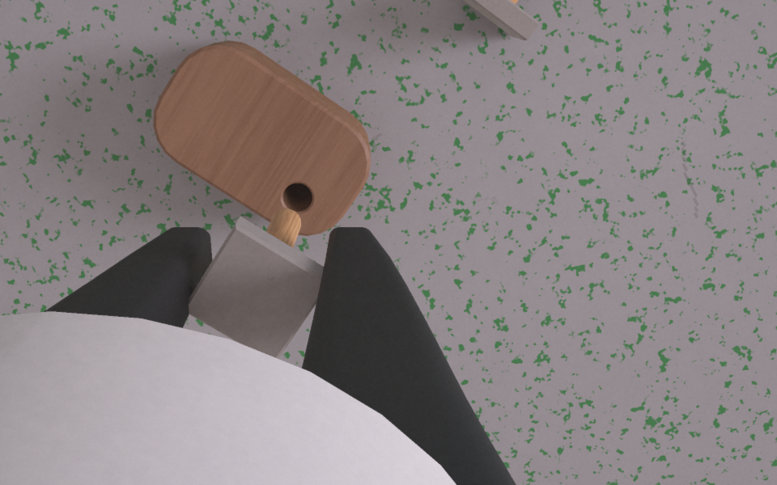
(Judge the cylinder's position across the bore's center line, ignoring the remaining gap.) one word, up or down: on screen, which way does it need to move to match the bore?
down

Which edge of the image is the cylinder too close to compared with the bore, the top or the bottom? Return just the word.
top

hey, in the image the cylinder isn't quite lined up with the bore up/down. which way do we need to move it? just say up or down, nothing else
down

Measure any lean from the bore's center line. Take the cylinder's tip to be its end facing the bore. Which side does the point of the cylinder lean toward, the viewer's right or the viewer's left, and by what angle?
The viewer's right, 3°

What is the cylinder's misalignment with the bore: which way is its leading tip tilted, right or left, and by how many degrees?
Right, 3 degrees

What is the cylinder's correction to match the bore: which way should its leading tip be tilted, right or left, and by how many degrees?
Left, 3 degrees

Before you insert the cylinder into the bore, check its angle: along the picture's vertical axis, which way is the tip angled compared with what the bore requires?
Up

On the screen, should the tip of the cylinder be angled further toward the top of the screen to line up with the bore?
No
